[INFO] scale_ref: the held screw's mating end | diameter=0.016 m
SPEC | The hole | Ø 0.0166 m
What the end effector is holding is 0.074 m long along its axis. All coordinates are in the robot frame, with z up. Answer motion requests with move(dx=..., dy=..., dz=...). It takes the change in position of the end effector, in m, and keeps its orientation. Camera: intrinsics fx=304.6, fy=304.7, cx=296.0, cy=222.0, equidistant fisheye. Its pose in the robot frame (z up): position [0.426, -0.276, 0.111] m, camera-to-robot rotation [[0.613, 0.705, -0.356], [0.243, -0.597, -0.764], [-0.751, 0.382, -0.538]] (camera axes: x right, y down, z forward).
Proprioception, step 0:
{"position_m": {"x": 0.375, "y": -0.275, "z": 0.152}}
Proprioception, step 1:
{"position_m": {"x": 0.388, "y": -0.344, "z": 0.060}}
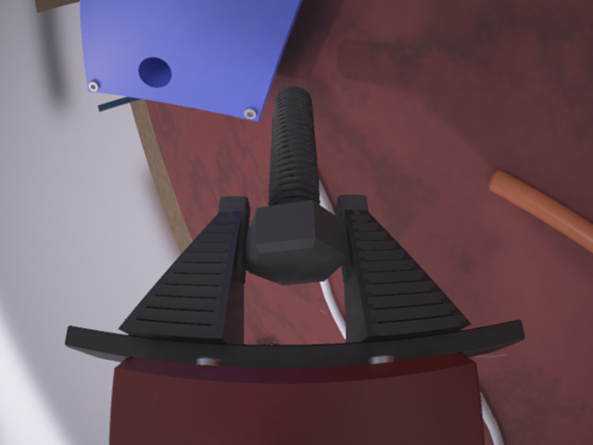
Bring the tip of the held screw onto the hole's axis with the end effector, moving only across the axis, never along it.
move(dx=-0.040, dy=-0.002, dz=0.049)
